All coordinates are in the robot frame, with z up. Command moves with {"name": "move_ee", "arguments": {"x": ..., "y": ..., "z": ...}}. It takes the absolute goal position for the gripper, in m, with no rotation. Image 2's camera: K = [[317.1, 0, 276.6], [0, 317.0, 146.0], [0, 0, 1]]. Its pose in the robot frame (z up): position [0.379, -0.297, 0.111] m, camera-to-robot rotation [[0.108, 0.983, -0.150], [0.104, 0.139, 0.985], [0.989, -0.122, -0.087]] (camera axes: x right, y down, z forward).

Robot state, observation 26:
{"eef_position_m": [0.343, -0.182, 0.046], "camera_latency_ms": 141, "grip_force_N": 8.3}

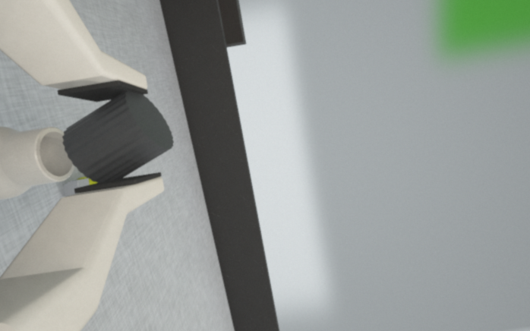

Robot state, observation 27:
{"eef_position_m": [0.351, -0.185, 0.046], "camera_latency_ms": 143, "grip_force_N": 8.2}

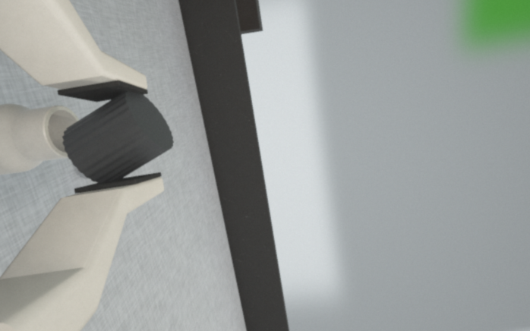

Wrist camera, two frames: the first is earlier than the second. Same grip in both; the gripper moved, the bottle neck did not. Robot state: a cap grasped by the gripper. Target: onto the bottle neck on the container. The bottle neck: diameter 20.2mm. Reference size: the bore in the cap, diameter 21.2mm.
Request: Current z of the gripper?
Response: 0.046 m
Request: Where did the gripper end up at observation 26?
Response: [0.343, -0.182, 0.046]
